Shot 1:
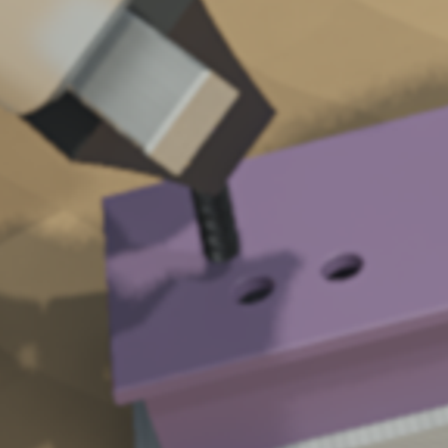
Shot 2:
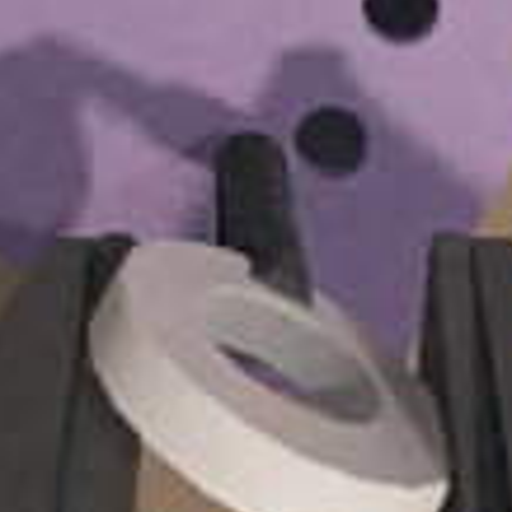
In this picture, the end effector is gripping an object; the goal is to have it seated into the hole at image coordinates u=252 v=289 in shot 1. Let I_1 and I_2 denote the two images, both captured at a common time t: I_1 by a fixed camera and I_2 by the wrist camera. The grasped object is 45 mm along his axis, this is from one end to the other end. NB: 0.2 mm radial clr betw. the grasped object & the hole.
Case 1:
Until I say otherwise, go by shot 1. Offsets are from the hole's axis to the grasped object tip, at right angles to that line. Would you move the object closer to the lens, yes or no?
Yes
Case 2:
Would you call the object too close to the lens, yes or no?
No
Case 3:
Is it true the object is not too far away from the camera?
No
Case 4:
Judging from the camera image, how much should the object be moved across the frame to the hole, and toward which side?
2 mm toward the right
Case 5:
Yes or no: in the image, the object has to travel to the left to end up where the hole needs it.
No
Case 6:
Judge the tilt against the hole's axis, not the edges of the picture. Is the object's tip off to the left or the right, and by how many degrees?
The left, 6°
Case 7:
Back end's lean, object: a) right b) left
a
